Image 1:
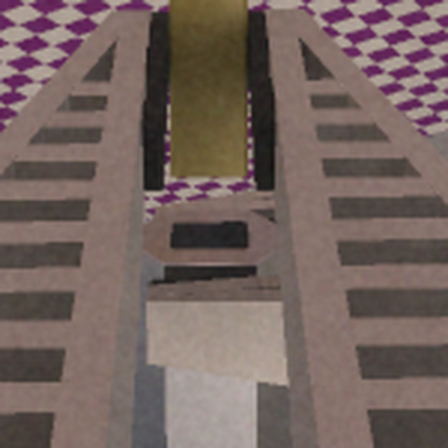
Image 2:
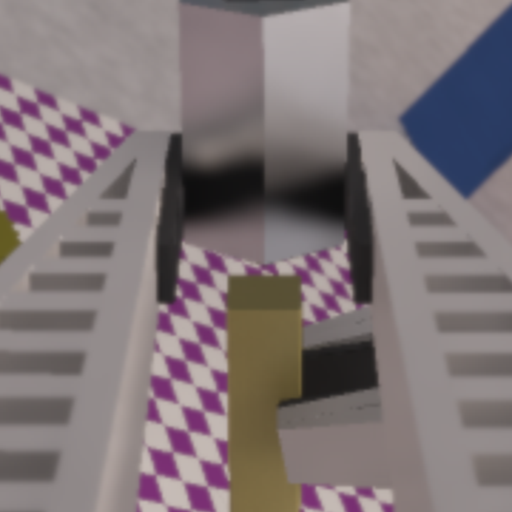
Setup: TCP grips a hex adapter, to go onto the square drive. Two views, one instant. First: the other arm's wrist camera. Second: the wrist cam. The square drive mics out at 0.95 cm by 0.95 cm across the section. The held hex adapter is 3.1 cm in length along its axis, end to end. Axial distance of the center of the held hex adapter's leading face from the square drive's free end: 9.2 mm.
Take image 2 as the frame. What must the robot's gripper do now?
It's lined up and straight, so push it straight on.
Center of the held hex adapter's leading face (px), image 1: (209,235)
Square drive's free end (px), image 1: (209,166)
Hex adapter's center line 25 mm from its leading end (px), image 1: (211,416)
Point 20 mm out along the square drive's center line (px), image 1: (210,314)
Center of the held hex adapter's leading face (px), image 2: (264,226)
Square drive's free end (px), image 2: (264,291)
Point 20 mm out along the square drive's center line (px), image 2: (264,146)
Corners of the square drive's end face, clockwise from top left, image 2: (227,274), (300,274), (302,310), (225,309)
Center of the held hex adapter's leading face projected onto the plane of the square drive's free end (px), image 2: (264,291)
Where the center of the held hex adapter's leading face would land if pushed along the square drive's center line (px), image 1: (209,166)
